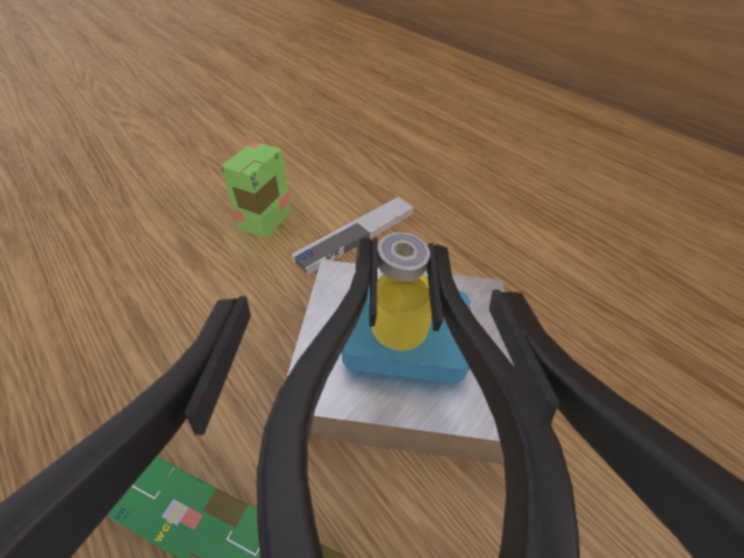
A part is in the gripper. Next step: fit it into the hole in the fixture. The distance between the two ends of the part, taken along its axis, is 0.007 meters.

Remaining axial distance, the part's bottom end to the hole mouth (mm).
16.4 mm

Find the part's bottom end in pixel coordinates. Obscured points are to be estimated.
[401, 262]

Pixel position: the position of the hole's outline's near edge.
[402, 311]

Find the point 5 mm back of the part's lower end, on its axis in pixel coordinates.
[403, 253]

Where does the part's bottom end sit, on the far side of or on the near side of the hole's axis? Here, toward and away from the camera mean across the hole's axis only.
far side

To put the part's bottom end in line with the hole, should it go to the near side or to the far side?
near side

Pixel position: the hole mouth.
[405, 291]

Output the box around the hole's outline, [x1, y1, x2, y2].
[381, 273, 429, 311]

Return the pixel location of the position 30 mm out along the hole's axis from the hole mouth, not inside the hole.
[412, 243]

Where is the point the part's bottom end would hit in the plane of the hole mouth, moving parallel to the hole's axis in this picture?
[397, 287]

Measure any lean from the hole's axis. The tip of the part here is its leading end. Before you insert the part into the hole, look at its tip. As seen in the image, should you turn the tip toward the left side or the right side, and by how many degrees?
The right side, 4 degrees

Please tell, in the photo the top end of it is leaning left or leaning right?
right

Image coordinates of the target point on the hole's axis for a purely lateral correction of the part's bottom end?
[409, 266]

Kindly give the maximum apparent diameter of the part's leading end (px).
51 px

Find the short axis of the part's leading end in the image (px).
36 px
